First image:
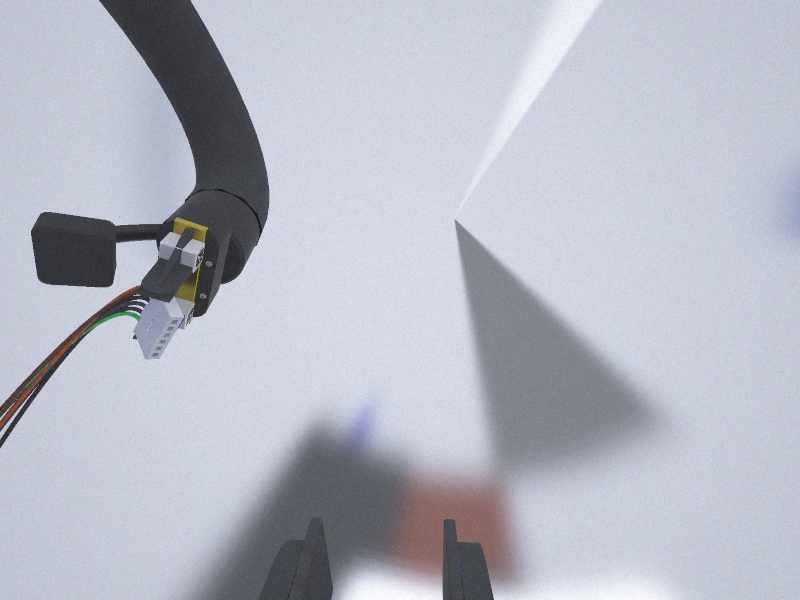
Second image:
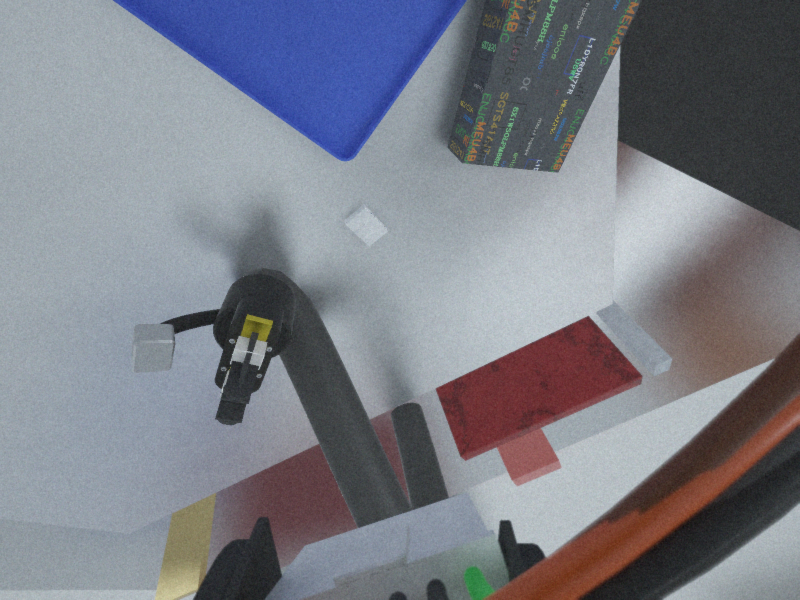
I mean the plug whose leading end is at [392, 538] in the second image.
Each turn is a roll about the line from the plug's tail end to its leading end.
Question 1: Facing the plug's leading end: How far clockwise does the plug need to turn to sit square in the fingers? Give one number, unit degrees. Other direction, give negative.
-17
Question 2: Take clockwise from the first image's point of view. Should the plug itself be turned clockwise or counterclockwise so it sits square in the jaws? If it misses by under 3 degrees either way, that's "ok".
counterclockwise
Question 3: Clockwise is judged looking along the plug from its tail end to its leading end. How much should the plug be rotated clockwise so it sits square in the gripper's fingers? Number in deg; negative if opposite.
17
